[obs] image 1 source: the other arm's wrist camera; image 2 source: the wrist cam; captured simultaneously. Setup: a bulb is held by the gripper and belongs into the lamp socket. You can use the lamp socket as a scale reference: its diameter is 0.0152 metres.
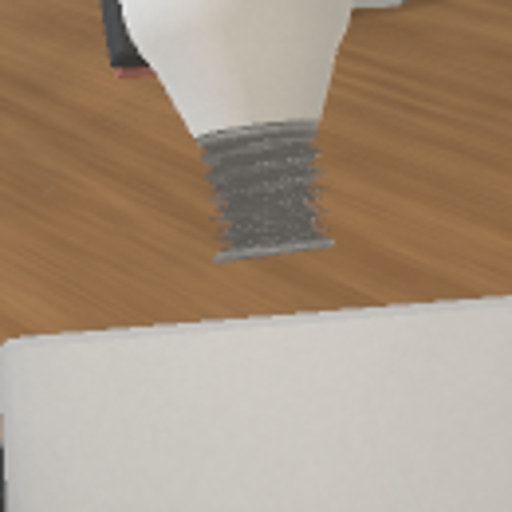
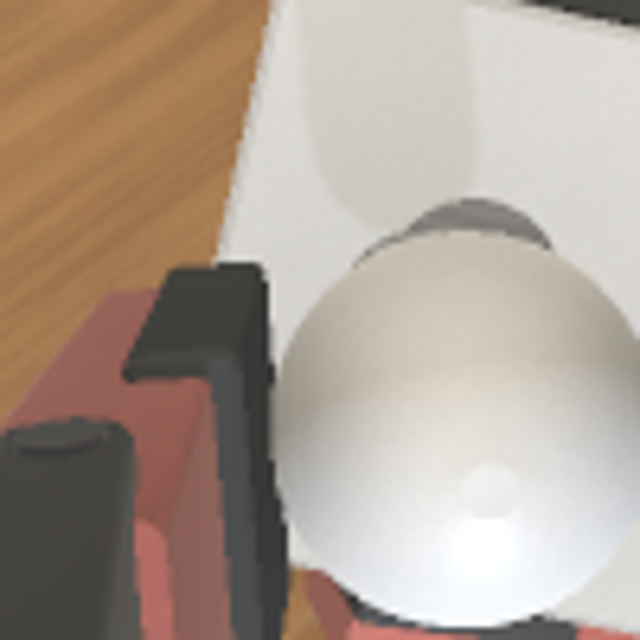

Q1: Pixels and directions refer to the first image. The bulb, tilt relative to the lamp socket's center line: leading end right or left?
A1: right

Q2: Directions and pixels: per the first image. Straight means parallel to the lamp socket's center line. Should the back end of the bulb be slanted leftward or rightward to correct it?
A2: It should be slanted rightward.

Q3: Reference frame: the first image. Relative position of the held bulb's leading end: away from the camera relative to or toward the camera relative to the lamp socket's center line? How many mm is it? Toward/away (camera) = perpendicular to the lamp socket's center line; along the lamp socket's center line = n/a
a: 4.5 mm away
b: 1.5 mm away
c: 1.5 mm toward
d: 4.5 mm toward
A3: a

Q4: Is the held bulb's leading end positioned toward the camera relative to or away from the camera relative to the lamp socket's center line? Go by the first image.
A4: away

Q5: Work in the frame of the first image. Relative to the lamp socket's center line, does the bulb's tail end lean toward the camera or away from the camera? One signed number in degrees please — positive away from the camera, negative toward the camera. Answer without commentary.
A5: -5.6
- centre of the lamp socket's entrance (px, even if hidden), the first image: (293, 326)
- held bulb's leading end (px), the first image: (274, 255)
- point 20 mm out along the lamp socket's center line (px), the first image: (278, 143)
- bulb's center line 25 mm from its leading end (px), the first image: (243, 32)
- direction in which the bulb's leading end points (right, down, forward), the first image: [0.14, 0.99, 0.01]
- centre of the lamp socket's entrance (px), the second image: (473, 287)
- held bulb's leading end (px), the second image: (419, 309)
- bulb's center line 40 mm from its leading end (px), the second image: (484, 476)
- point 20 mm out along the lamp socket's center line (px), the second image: (484, 333)
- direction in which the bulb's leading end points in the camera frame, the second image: [-0.14, -0.13, 0.98]
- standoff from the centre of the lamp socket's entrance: 8.3 mm
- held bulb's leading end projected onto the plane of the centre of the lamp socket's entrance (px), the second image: (418, 292)
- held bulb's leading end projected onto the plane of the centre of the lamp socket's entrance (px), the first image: (281, 329)

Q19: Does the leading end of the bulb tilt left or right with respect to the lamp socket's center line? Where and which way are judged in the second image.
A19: left
